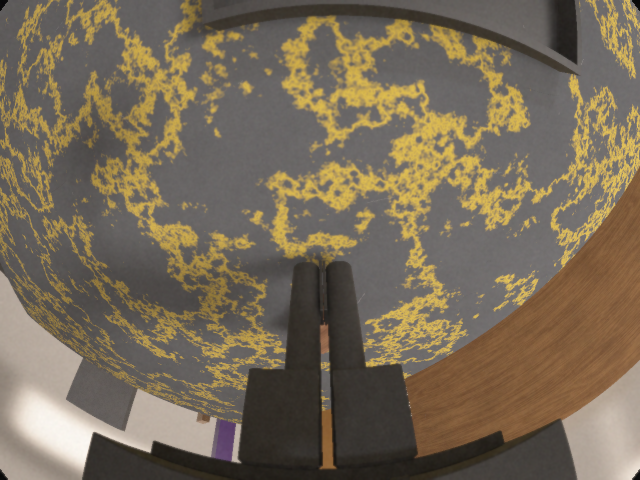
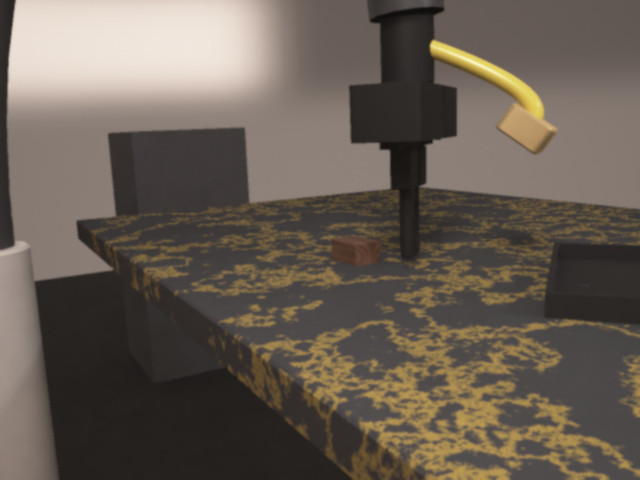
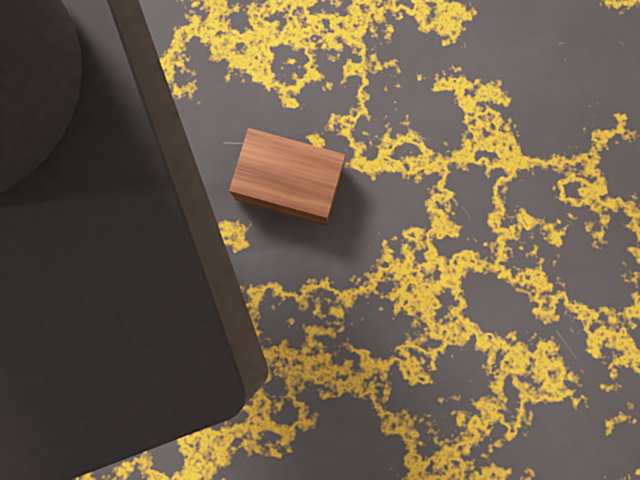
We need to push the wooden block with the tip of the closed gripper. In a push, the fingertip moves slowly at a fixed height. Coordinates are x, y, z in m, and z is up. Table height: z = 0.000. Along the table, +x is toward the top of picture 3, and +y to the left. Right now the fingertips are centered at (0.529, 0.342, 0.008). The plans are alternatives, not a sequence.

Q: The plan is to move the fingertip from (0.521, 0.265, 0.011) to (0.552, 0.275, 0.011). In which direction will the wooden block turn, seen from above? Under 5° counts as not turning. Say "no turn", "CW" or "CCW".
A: CCW

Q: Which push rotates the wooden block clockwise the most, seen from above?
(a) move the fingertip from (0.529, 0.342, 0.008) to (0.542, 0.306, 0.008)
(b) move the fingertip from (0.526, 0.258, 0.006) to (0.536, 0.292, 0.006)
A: (b)

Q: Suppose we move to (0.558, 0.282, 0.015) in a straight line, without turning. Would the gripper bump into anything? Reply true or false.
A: true
